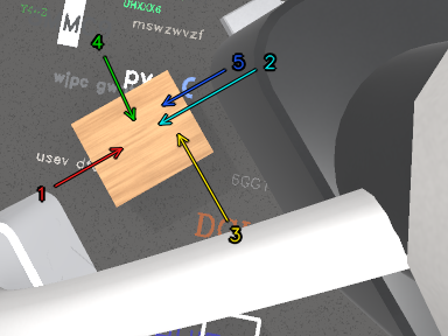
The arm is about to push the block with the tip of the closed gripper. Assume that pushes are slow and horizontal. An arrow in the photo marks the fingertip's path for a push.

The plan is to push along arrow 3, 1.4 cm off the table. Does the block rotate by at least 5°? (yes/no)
yes
